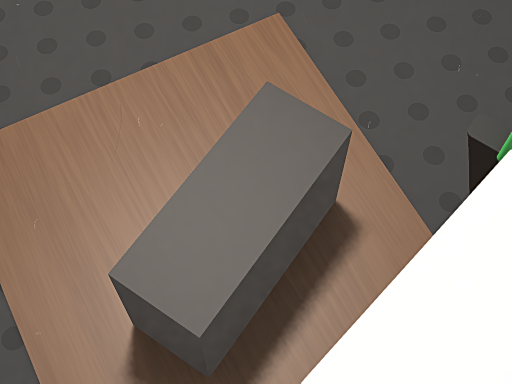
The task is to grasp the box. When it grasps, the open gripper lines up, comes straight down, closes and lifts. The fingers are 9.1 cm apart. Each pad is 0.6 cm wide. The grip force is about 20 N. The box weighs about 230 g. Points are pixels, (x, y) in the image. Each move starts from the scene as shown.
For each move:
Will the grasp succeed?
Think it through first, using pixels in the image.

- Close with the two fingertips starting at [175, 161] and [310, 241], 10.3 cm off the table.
Way in: clear.
Between the pads: nothing. They close 0.6 cm short of it.
Answer: No

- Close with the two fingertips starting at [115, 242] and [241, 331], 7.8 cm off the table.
Way in: clear.
The fingers overlap it by 1.9 cm from their tips.
Width at the pads: 6.1 cm
Once gripped, the pads press on it head-on.
Weight: about 230 g
Center of mass: [237, 232], 5.7 cm horizontally from the middle of where it's gripped
The pads can hold that.
Answer: Yes

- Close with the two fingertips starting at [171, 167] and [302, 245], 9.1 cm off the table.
Way in: clear.
The fingers overlap it by 0.6 cm from their tips.
Width at the pads: 6.1 cm
Once gripped, the pads press on it head-on.
Weight: about 230 g
Center of mass: [237, 232], 0.3 cm horizontally from the middle of where it's gripped
The pads can hold that.
Answer: Yes

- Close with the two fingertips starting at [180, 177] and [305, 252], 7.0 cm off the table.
Way in: clear.
The fingers overlap it by 2.6 cm from their tips.
Width at the pads: 6.1 cm
Once gripped, the pads press on it head-on.
Weight: about 230 g
Center of mass: [237, 232], 0.3 cm horizontally from the middle of where it's gripped
The pads can hold that.
Answer: Yes

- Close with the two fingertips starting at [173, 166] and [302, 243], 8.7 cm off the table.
Way in: clear.
The fingers overlap it by 1.0 cm from their tips.
Width at the pads: 6.1 cm
Once gripped, the pads press on it head-on.
Weight: about 230 g
Center of mass: [237, 232], 0.2 cm horizontally from the middle of where it's gripped
The pads can hold that.
Answer: Yes
